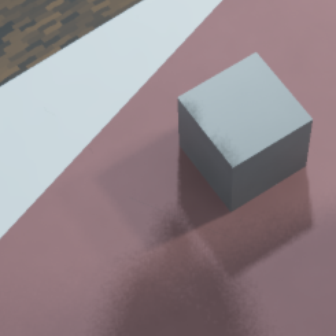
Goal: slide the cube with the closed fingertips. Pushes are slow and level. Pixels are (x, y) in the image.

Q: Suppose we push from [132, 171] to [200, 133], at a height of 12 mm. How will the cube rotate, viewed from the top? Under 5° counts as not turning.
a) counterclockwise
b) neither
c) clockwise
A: c
